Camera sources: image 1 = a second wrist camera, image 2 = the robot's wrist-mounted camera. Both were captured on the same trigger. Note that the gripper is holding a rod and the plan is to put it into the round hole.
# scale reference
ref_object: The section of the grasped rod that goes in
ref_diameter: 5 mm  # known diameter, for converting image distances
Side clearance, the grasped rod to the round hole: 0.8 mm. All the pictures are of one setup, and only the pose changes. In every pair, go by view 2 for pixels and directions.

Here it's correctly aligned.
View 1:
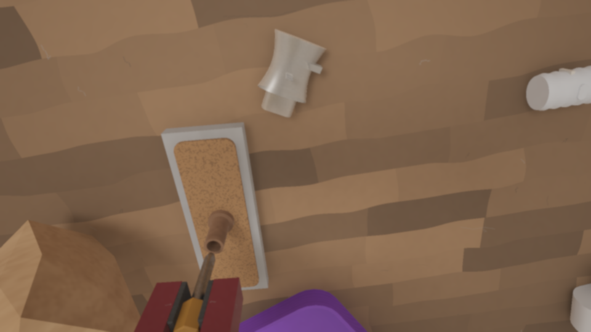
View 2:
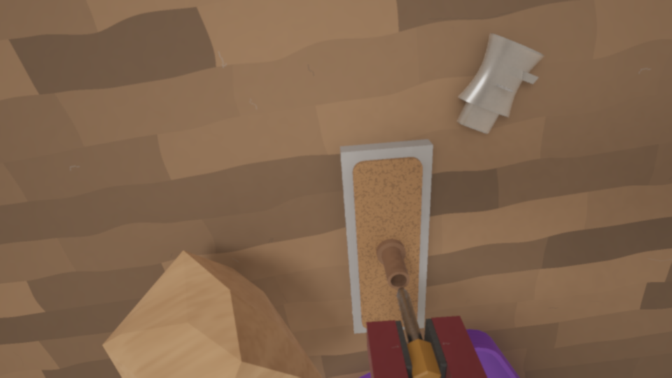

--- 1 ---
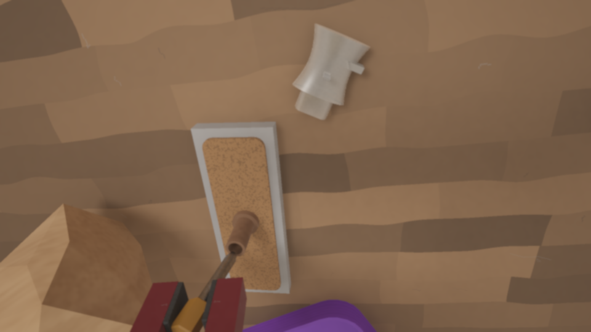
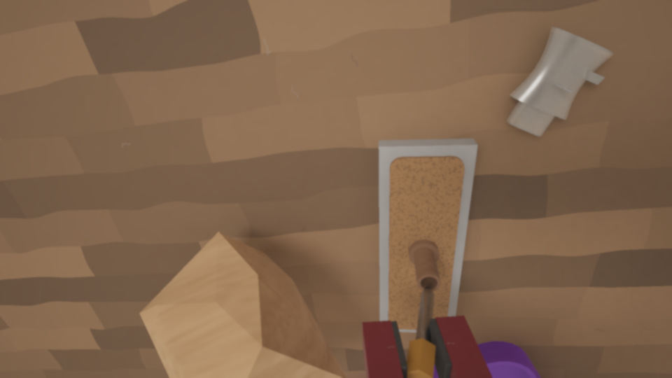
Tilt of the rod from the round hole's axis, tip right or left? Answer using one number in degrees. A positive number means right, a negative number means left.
11
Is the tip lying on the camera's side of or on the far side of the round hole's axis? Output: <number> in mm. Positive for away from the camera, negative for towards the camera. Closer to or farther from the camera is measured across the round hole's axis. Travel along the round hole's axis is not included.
1.2

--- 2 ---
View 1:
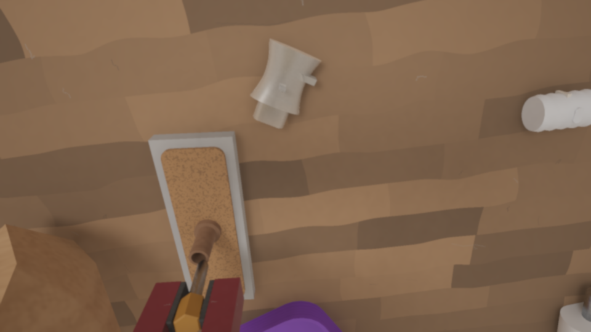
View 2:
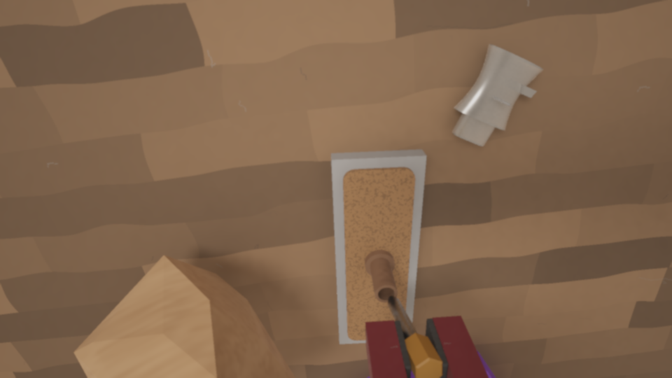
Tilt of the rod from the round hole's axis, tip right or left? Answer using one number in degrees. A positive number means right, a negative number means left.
-9
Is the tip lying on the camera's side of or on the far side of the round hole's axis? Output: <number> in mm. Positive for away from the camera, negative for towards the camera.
2.7

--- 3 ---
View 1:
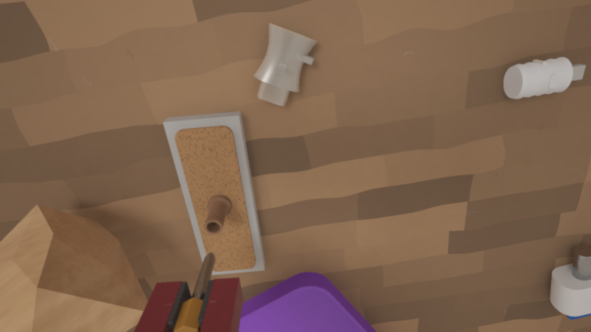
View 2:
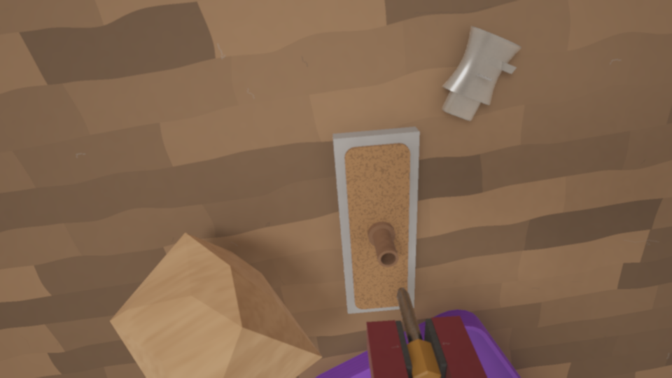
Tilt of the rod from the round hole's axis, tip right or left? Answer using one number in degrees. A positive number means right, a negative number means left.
1
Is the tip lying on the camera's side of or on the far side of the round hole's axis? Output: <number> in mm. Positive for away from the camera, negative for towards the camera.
2.2

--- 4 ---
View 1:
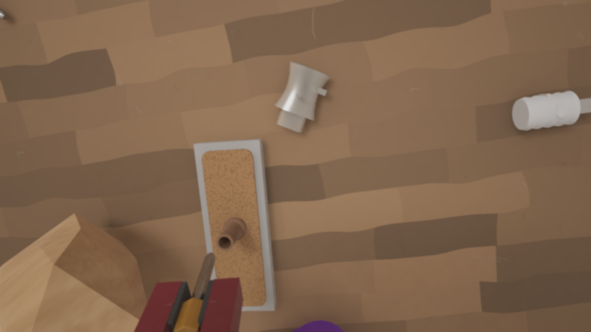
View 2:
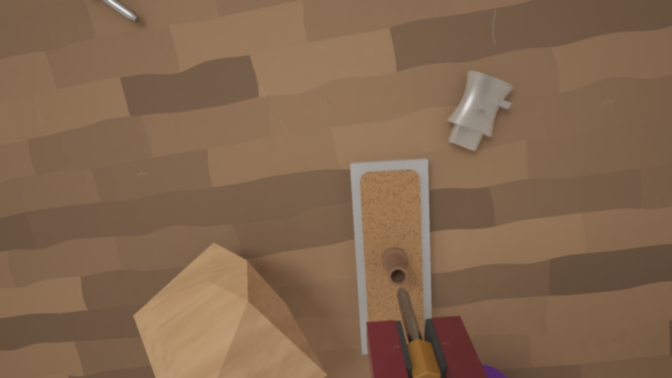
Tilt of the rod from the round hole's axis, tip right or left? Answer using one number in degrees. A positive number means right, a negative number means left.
-3
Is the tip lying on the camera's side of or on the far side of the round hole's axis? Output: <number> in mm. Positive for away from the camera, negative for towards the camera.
-2.3
